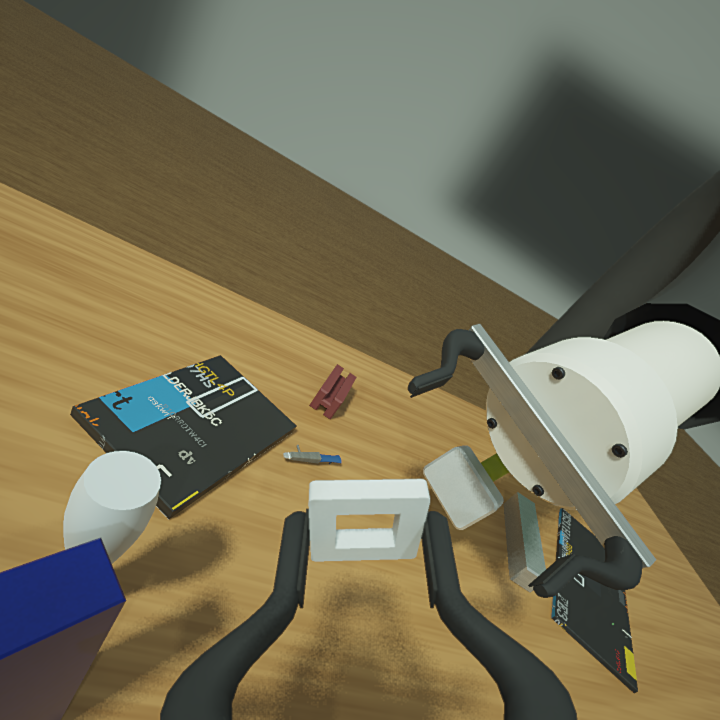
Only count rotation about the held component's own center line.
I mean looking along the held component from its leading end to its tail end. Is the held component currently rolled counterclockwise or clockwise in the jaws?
Counterclockwise

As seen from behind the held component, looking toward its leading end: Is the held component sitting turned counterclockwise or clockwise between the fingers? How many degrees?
Clockwise, 3 degrees

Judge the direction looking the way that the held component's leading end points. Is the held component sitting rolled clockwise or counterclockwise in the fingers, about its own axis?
Clockwise

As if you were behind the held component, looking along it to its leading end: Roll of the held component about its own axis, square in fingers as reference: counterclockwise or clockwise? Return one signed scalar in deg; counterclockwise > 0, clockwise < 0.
-3
